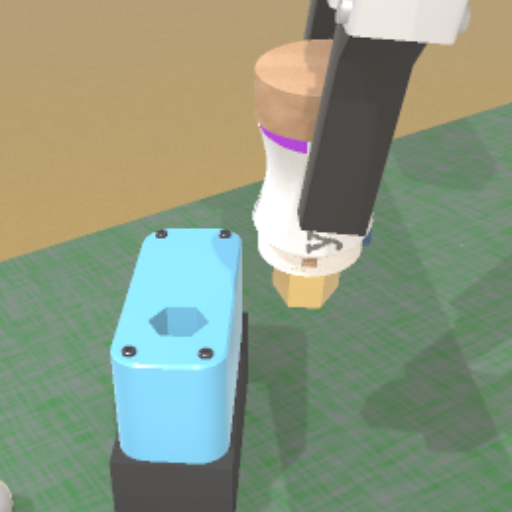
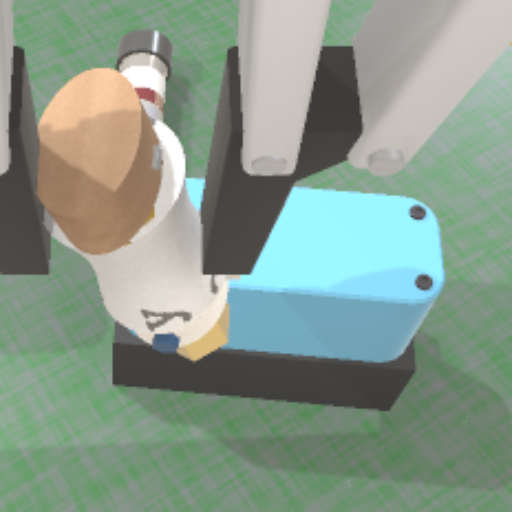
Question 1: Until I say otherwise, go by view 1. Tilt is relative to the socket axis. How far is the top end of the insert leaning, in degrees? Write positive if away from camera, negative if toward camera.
-19°
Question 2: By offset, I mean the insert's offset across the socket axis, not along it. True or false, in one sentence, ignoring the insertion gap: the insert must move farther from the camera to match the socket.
True, it must move farther from the camera.
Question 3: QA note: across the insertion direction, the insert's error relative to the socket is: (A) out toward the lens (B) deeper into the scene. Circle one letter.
A
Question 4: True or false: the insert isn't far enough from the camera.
True
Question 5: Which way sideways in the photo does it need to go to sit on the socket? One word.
left
